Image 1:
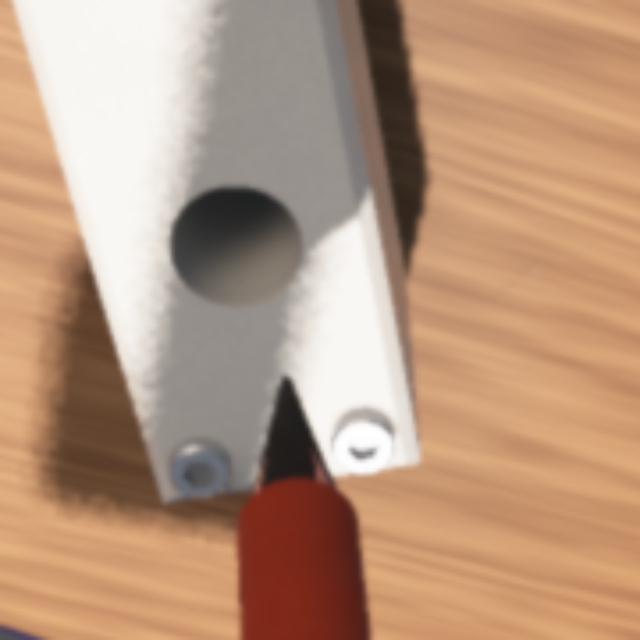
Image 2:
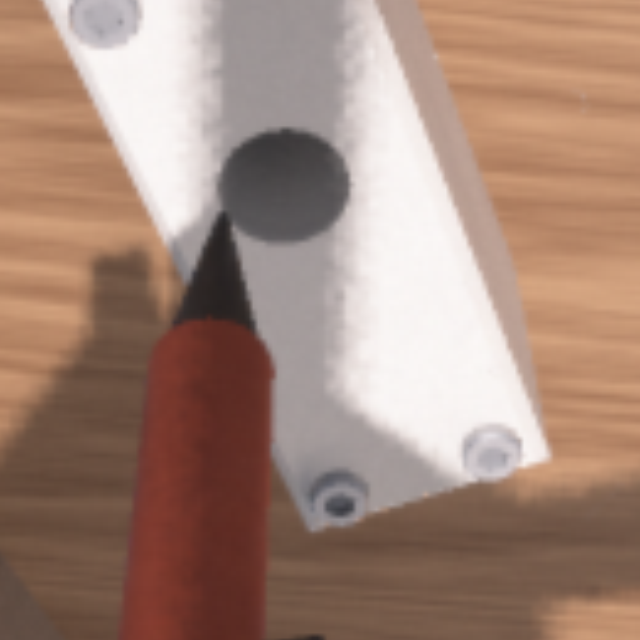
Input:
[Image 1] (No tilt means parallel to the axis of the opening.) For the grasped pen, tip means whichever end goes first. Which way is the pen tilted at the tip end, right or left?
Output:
Left
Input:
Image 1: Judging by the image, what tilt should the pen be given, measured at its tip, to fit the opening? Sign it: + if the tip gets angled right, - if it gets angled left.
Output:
3°
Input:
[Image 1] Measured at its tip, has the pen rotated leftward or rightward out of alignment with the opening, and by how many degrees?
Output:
Leftward, 3°
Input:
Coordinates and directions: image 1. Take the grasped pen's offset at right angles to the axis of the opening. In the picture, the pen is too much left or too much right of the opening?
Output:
Too much right
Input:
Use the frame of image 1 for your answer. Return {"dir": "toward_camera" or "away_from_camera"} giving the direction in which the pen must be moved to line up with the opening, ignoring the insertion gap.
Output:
{"dir": "toward_camera"}
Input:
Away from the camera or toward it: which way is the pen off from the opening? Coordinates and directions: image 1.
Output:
away
